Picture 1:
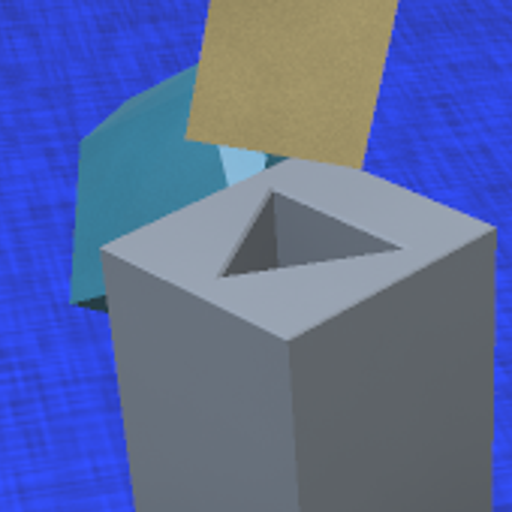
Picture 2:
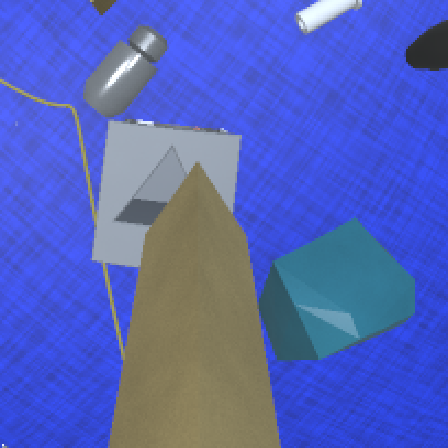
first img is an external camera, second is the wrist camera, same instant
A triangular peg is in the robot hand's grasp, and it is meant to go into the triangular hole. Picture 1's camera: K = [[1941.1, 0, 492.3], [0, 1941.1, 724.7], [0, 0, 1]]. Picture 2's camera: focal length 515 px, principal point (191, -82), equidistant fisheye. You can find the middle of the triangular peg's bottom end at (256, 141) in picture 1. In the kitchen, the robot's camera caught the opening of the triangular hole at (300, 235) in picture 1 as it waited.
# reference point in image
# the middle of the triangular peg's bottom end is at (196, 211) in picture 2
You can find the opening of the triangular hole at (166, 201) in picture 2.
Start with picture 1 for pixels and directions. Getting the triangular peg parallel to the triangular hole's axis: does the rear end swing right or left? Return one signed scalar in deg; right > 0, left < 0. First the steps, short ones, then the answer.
Tip at (256, 141)
20 mm back along its center line: (279, 23)
If it were straight, that would be at (248, 28)
The difference has a component of 31.5 px right
At about 5.96 px/mm, that's 31.5 / 5.96 = 5.3 mm
Its rear end leans asin(5.3 / 20) = 15° that way, so its tip points left
Answer: -15
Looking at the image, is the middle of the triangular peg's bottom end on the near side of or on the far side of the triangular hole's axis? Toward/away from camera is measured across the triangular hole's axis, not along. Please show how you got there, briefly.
Tip at (256, 141), triangular hole at (300, 235)
Gap along the axis ≈ 14.5 mm
Pushed straight in, it lands at (262, 217)
Its miss has a component of 20.1 px to the far side
Scale that way ≈ 2.68 px/mm
Offset = 20.1 / 2.68 = 7.5 mm
Answer: far side
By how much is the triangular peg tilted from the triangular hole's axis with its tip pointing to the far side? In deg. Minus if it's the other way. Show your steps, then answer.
If it were straight, the triangular peg would be seen about 65° from end-on
It's seen about 80° from end-on
Its rear end leans 80 - 65 = 15° to the far side, so its tip points to the near side
Answer: -15
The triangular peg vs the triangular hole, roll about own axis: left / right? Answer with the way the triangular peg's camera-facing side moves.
right
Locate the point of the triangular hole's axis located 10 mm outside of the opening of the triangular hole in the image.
(297, 183)
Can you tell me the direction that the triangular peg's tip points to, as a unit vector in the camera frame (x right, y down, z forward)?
[-0.25, 0.88, 0.41]
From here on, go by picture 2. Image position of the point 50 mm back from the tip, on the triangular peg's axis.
(196, 314)
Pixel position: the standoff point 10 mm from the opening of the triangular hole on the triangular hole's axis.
(165, 205)
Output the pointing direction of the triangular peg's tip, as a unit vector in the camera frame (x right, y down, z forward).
[0.01, 0.02, 1.00]
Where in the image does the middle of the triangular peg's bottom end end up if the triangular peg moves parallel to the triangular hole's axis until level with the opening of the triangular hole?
(195, 205)
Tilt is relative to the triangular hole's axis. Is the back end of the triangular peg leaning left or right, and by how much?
Left, 2°
